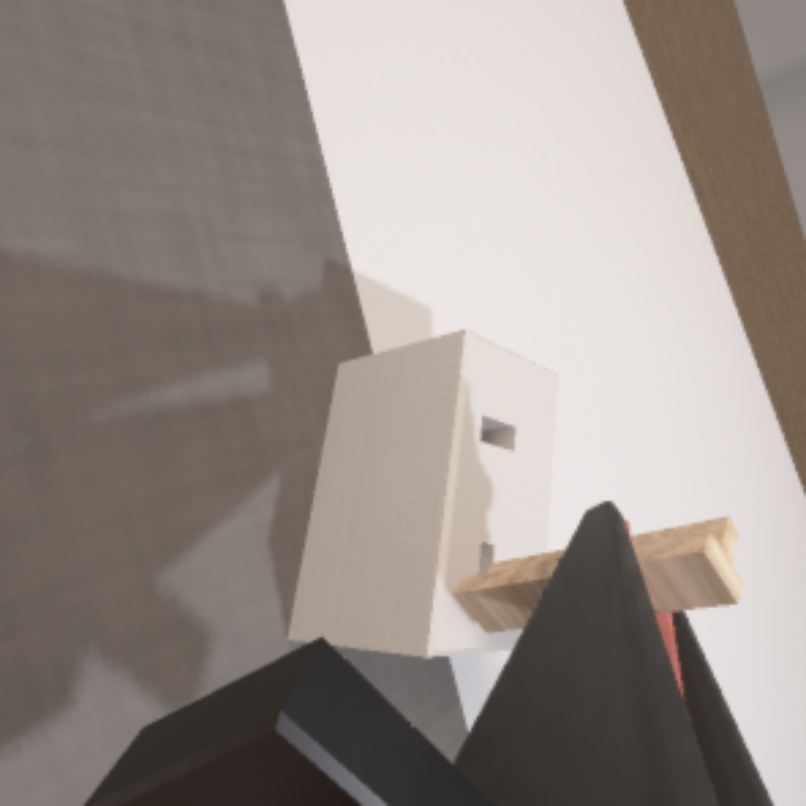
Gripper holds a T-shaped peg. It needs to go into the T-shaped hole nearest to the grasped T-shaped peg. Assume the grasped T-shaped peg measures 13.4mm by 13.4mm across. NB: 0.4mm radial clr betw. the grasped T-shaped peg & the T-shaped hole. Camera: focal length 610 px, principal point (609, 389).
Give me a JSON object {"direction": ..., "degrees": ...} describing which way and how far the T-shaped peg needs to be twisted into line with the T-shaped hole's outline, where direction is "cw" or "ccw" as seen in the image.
{"direction": "ccw", "degrees": 39.4}

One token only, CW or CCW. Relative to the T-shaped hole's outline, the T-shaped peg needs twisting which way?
CCW

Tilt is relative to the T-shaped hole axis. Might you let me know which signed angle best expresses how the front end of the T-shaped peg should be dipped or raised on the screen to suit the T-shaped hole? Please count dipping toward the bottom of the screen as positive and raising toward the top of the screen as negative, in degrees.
-7.9°

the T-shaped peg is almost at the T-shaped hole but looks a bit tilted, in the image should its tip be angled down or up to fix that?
its tip should be angled up.

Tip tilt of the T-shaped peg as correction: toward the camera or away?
As correction, the tip should be tilted 3.0° toward the camera.

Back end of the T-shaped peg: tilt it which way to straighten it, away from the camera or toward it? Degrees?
Away from the camera, 3.0°

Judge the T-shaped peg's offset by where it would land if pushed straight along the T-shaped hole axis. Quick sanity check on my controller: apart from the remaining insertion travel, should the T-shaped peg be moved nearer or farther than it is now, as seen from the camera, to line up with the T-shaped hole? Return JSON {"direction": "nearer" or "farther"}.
{"direction": "farther"}

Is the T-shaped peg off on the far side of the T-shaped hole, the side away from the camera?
No

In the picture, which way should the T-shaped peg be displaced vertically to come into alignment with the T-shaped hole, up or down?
Up
